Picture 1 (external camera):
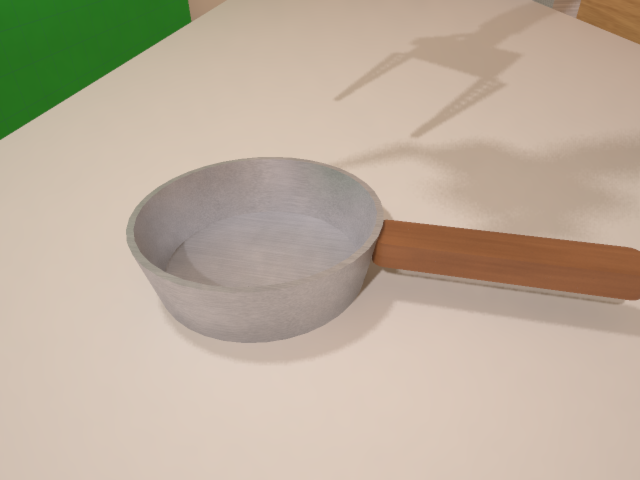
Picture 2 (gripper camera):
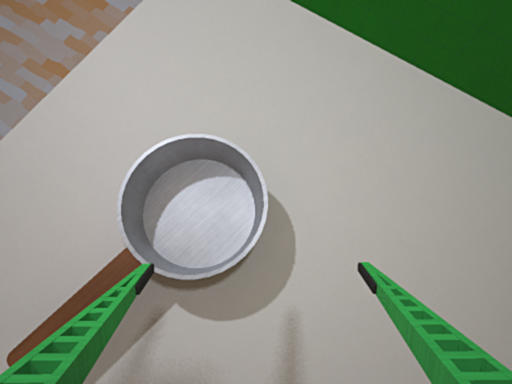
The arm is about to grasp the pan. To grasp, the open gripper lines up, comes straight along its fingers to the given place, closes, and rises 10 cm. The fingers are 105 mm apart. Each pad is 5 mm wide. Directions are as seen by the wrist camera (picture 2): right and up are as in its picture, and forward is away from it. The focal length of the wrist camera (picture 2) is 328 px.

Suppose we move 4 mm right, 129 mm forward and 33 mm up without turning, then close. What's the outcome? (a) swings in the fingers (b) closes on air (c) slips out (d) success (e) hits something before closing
a

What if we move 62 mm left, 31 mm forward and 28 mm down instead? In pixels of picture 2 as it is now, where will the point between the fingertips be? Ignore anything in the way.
[155, 300]

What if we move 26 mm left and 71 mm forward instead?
[220, 244]

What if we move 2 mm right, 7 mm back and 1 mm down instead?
[260, 272]

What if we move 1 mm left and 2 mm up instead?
[253, 263]

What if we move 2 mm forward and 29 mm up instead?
[256, 210]

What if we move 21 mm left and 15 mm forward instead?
[219, 260]

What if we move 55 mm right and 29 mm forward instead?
[346, 256]

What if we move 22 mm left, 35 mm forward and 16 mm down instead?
[220, 279]
